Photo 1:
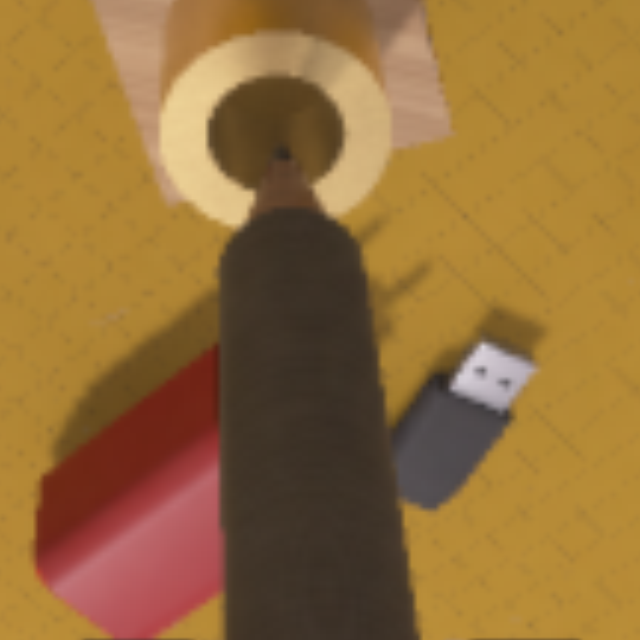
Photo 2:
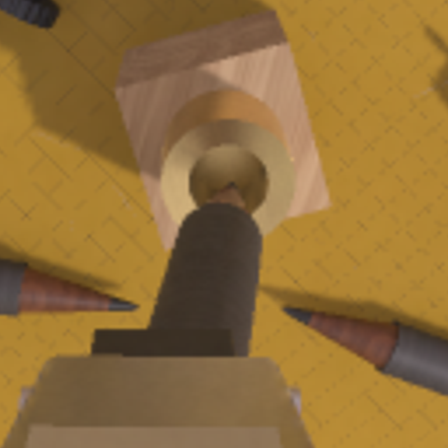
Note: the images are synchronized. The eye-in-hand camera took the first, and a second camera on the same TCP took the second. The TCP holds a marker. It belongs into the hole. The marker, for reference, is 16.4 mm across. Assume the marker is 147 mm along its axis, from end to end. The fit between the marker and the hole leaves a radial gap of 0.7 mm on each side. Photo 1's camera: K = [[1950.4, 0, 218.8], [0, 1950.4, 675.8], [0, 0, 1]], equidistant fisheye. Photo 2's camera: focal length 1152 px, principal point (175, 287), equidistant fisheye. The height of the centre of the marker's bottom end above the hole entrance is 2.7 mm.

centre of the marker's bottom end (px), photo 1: (281, 150)
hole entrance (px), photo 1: (275, 135)
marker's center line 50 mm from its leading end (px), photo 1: (297, 341)
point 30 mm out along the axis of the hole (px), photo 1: (284, 261)
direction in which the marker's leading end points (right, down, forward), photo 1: [-0.01, -0.63, 0.78]
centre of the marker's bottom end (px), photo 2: (232, 185)
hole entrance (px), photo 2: (228, 183)
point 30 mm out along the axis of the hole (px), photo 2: (233, 232)
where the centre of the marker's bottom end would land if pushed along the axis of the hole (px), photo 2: (231, 181)
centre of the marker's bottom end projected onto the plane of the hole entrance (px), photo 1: (280, 139)

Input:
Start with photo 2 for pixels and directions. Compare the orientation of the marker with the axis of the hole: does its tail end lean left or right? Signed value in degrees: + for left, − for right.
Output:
6

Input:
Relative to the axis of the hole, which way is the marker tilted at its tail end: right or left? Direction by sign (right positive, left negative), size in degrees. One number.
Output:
-6

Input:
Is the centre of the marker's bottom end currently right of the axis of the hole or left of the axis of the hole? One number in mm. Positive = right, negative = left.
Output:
0.7
